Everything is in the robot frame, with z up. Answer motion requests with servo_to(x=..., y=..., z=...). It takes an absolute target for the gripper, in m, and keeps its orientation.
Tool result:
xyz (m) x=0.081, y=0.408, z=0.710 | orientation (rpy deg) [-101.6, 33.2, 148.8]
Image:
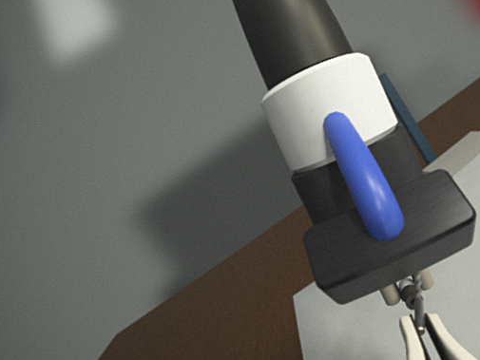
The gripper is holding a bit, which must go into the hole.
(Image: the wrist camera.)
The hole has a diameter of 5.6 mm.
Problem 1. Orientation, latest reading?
[-101.6, 33.2, 148.8]
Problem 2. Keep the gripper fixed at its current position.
servo_to(x=0.081, y=0.408, z=0.710)
